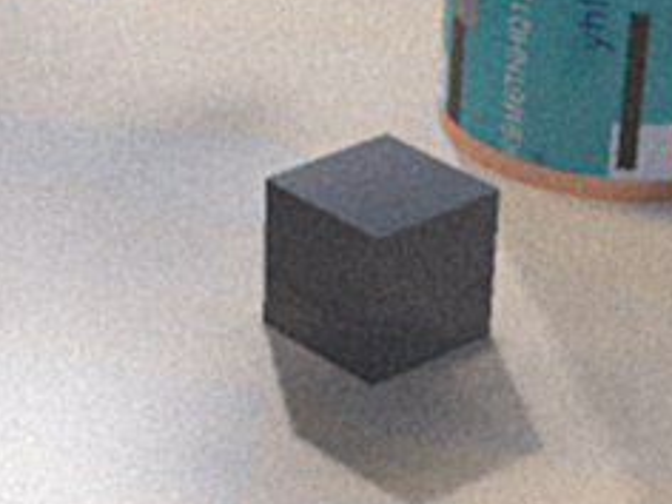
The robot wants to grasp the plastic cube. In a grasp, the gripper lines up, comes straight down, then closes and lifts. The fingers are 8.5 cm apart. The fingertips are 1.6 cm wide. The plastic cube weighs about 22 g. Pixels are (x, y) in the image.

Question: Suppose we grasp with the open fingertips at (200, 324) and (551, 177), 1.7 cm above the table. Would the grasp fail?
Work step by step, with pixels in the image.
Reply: Way in: clear.
The fingers overlap it by 1.2 cm from their tips.
Width at the pads: 2.8 cm
Once gripped, the pads press on it head-on.
Weight: about 22 g
Center of mass: (379, 257), 0.2 cm horizontally from the middle of where it's gripped
The pads can hold that.
Answer: No
